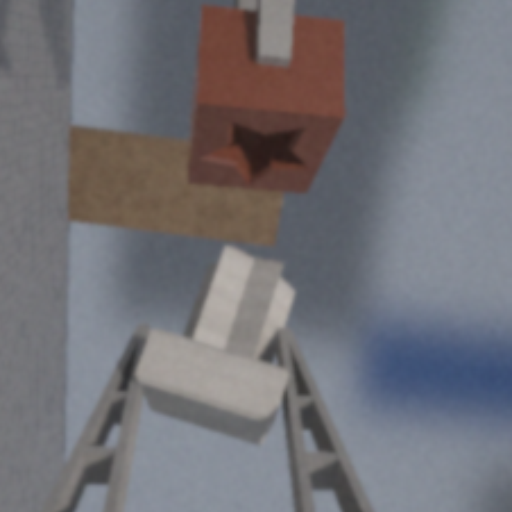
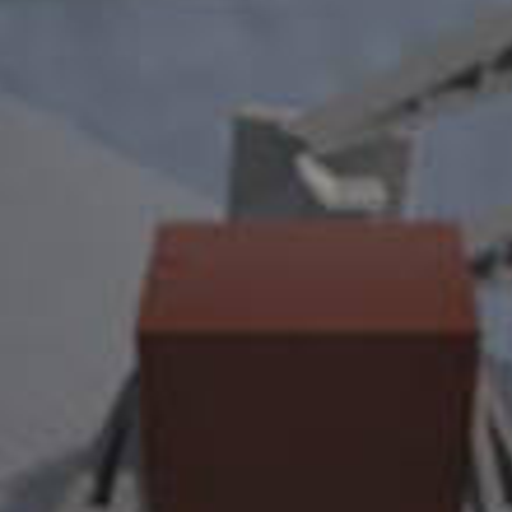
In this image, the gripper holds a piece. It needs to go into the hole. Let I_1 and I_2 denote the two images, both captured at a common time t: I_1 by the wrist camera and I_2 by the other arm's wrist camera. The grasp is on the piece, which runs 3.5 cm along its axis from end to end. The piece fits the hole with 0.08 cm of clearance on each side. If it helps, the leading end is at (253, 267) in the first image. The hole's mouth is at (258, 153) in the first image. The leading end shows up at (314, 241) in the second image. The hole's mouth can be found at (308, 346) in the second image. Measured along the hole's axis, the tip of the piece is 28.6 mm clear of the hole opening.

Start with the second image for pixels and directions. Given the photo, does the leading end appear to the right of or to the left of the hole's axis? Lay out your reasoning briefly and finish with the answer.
Leading end at (314, 241), hole at (308, 346)
Gap along the axis ≈ 28.6 mm
Pushed straight in, it lands at (315, 350)
Its miss has a component of 7.0 px to the right
Scale that way ≈ 8.67 px/mm
Offset = 7.0 / 8.67 = 0.8 mm
Answer: right

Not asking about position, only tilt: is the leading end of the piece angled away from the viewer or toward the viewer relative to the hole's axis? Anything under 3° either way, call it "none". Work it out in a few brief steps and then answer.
Leading end at (314, 241)
30 mm back along its center line: (317, 209)
If it were straight, that would be at (314, 155)
The difference has a component of 51.3 px away from the viewer
At about 6.12 px/mm, that's 51.3 / 6.12 = 8.4 mm
Its back end leans asin(8.4 / 30) = 16° that way, so its leading end points toward the viewer
Answer: toward

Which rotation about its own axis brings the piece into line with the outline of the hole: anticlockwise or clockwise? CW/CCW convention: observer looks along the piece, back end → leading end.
clockwise
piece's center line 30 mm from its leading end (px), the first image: (211, 393)
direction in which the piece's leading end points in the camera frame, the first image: [0.31, -0.92, 0.25]
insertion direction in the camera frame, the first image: [0.04, -0.98, 0.22]
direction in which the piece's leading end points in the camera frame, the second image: [-0.01, 0.33, -0.94]
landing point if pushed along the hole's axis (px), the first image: (256, 151)
